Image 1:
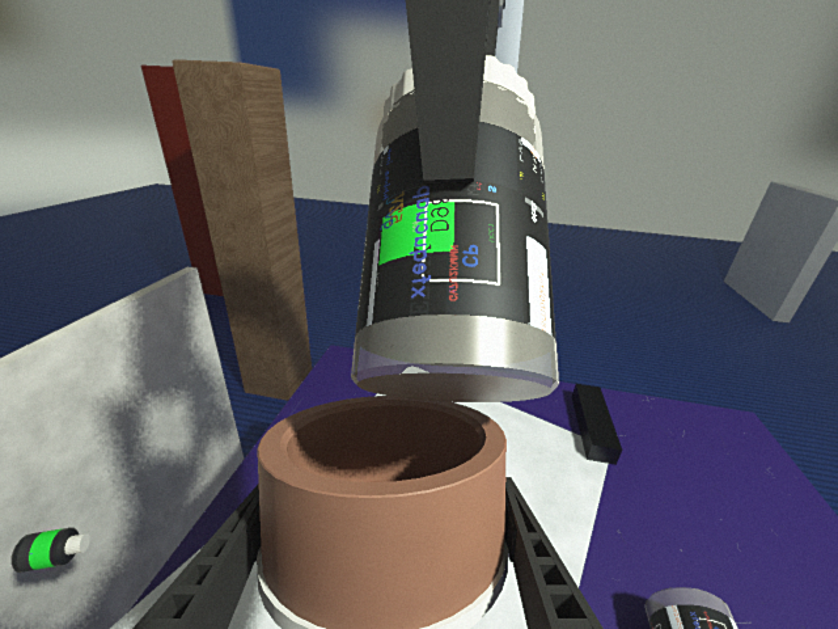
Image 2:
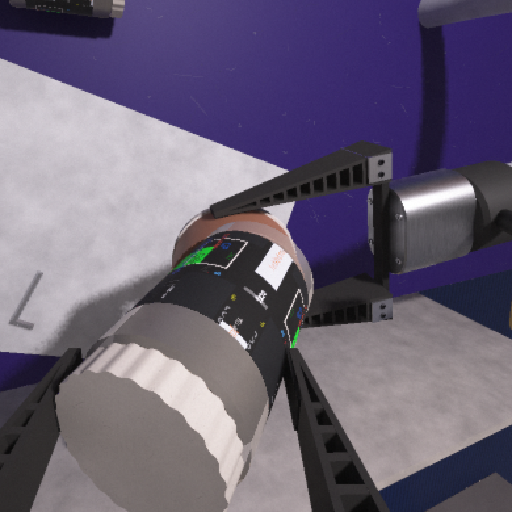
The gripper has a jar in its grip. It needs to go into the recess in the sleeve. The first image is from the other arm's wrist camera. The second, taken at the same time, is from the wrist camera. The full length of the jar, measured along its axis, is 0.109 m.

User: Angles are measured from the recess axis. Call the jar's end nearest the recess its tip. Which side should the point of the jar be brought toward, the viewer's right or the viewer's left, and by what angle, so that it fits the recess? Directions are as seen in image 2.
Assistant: The viewer's left, 24°

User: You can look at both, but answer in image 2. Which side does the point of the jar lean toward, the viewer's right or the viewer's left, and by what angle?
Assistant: The viewer's right, 24°

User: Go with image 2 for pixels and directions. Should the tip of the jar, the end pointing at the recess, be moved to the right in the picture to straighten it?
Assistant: No

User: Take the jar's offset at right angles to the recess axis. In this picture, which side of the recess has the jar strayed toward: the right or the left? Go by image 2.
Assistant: It has strayed toward the right.

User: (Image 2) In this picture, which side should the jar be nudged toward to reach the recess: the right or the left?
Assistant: It should be nudged toward the left.

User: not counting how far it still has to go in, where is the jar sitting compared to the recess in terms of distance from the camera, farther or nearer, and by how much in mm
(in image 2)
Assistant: nearer, 23 mm

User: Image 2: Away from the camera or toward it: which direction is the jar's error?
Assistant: Toward the camera.

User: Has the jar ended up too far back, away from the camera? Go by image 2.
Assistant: No
